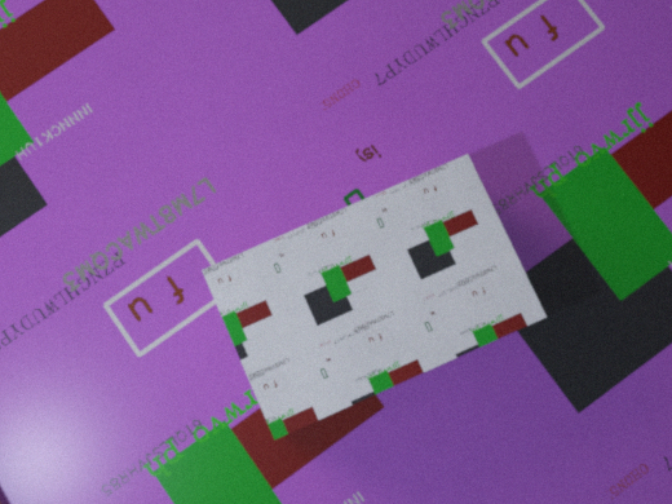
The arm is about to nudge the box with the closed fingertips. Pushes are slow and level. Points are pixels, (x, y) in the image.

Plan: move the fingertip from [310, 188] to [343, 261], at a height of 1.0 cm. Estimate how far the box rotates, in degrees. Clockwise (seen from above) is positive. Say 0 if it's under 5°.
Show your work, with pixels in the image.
In the image, it goes mostly down.
The center of mass is at [367, 297]. Projected to the push's height, it's at [363, 300].
The push's line passes through the center of mass.
Pushing down, through the center of mass, slides it with almost no turn.
Answer: 0
